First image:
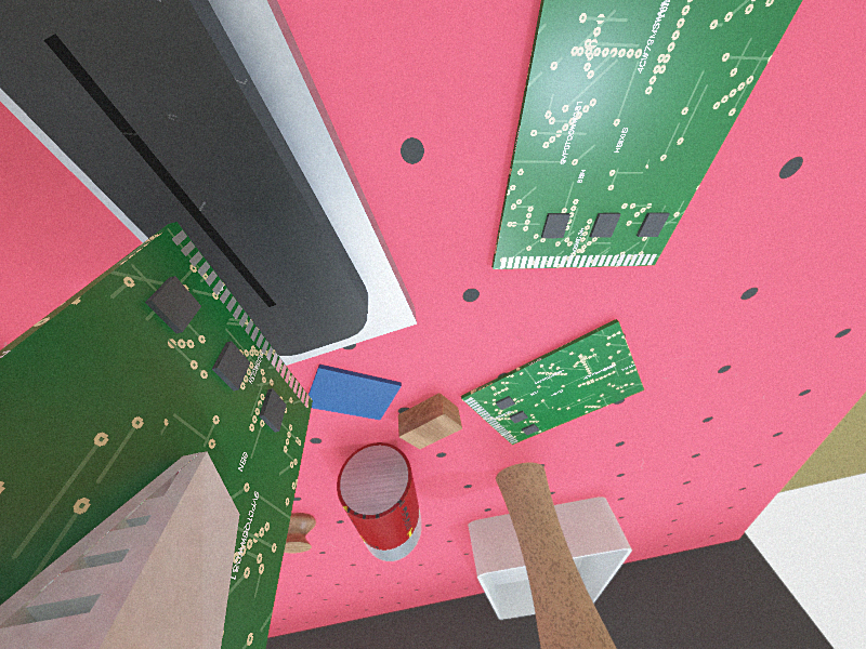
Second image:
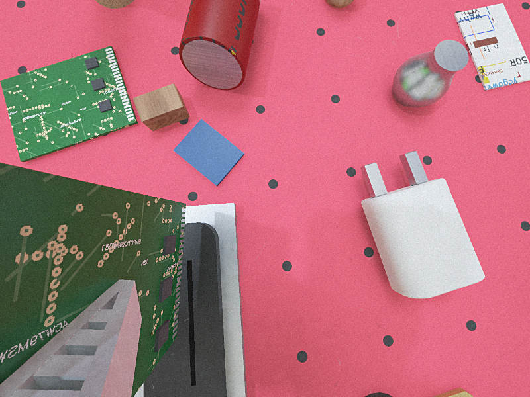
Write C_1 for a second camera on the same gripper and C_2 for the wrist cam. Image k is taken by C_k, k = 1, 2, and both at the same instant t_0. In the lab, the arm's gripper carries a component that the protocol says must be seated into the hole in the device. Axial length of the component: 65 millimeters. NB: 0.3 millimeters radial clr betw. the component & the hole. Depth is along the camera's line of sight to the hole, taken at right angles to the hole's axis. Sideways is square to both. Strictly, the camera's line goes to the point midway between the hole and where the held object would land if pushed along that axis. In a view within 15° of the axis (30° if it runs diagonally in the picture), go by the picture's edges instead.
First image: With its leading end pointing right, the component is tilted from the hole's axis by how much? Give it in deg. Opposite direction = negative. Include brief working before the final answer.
Leading end at (257, 332)
20 mm back along its center line: (223, 409)
If it were straight, that would be at (221, 410)
The difference has a component of 1.2 px right
At about 6.42 px/mm, that's 1.2 / 6.42 = 0.2 mm
Its rear end leans asin(0.2 / 20) = 1° that way, so its leading end points left
Final answer: -1
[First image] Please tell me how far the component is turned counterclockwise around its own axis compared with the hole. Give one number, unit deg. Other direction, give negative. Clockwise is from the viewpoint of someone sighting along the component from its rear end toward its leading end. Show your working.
Across its leading end, its midline runs from (175, 225) to (309, 399)
Matched to the hole, that would run from (162, 230) to (318, 397)
So it's rolled about 6° clockwise
Final answer: -6
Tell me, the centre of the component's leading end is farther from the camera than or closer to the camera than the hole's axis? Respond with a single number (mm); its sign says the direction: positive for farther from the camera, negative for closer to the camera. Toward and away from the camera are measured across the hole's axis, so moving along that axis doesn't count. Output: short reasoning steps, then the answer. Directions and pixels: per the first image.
The first image: leading end at (257, 332), hole at (190, 207)
The second image: leading end at (179, 267), hole at (191, 320)
Let g be the gap along the axis, d the offset away from the first image's camera, and s the offset to the right in the first image
s ≈ 22.7 mm
In the first image it looks 9.6 mm out along the axis: 0.57 g + 0.8 d - 0.21 s = 9.6
In the second image it looks -11.8 mm out along the axis: 0.5 g - 0.77 d - 0.4 s = -11.8
Solving: g = 10.6 mm, d = 10.4 mm
Final answer: 10.4
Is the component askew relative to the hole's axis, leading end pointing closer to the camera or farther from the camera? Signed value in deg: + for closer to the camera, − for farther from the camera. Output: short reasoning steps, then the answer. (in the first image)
If it were straight, the component would be seen about 45° from end-on
It's seen about 44° from end-on
Its rear end leans 45 - 44 = 1° closer to the camera, so its leading end points farther from the camera
Final answer: -1
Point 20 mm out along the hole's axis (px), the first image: (125, 255)
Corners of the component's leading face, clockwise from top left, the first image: (171, 226), (180, 224), (312, 398), (306, 400)
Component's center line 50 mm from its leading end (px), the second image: (27, 357)
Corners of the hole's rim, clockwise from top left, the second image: (187, 260), (191, 260), (196, 385), (190, 385)
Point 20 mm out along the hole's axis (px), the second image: (171, 351)
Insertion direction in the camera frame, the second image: [-0.01, 0.12, 0.99]
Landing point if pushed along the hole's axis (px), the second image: (189, 261)
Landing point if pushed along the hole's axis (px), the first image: (271, 303)
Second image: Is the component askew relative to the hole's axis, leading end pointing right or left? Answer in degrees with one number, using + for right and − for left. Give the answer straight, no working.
1
